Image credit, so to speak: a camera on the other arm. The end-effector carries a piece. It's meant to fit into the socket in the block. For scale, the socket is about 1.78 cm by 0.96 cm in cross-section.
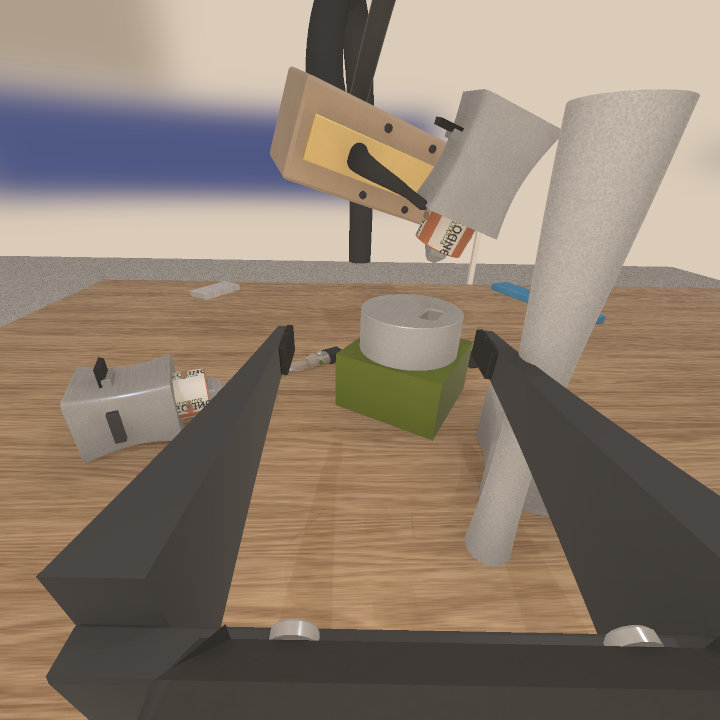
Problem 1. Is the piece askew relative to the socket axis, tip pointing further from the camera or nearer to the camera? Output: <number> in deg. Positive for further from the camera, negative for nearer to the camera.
3

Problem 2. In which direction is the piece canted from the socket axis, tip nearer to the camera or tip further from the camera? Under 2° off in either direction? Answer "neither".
Further

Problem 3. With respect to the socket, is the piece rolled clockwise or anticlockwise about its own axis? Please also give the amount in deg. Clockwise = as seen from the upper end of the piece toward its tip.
31° anticlockwise

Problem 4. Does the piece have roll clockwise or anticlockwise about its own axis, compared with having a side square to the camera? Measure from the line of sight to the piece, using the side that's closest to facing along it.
Anticlockwise

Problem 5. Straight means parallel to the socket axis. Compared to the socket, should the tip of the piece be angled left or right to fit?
Right.

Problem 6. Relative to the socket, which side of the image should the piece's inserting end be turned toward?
Right

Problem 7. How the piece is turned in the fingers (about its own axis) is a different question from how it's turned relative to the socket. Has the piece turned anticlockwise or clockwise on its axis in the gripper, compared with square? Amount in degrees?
21° clockwise

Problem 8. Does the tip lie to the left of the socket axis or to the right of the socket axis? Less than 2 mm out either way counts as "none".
Left

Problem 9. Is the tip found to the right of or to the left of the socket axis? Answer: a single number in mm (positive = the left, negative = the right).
4.7
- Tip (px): (429, 259)
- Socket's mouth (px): (431, 314)
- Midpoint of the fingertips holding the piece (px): (462, 220)
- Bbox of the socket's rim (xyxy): [418, 308, 444, 320]
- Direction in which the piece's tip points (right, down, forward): [-0.37, 0.75, 0.55]
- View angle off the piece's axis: 76°
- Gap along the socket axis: 31.0 mm
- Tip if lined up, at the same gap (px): (438, 259)
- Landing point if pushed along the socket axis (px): (423, 313)
